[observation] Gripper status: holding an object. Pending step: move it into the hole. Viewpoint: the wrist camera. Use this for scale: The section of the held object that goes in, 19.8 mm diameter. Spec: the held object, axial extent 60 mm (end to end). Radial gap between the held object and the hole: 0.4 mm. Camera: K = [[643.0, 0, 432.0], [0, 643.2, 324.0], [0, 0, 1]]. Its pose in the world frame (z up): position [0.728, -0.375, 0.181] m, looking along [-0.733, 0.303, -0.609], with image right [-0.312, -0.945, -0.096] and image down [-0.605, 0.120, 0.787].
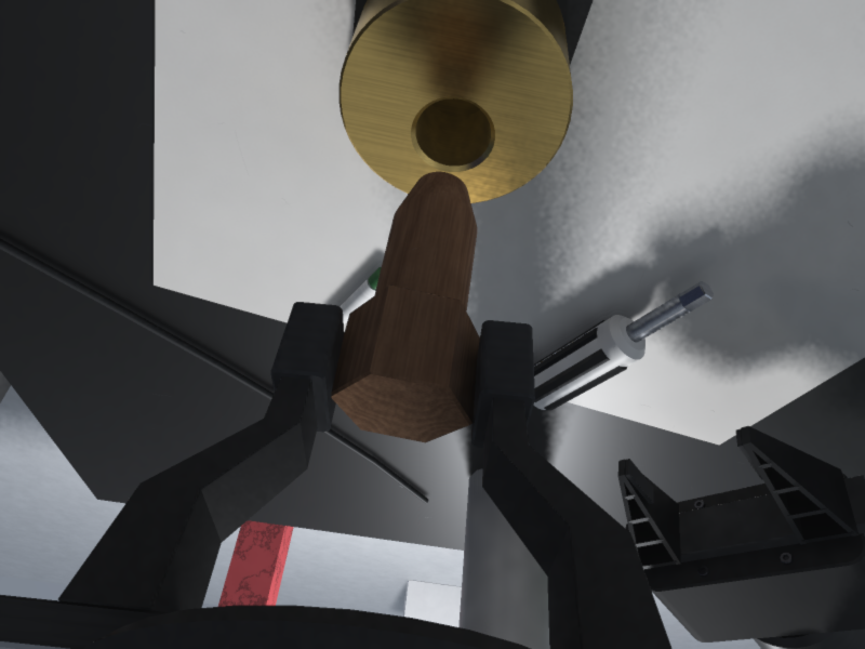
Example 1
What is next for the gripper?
Swing the object's tail end 3° right and 7° closer to the camera, pivoting on its leading end. Move the object 1.2 mm right. Then push it straight in.
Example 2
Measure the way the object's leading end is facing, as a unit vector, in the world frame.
[0.03, -0.05, -1.00]
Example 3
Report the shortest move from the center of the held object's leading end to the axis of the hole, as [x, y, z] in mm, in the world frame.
[-0.7, -1.0, 0.0]
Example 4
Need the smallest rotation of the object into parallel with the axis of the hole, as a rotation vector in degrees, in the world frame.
[5, 5, 0]
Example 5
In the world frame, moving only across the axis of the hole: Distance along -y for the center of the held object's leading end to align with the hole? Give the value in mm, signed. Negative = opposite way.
1.0
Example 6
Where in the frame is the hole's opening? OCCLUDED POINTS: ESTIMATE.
[452, 136]
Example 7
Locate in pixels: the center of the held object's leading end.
[441, 192]
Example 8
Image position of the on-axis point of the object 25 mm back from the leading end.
[426, 270]
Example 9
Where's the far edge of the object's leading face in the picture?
[439, 211]
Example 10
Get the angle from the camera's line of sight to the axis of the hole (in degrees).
32
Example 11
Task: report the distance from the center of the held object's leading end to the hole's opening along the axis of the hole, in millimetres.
25.7
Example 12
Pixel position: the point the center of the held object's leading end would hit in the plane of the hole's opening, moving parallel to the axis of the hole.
[448, 134]
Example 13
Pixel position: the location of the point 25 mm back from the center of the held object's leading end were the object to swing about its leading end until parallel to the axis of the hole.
[433, 261]
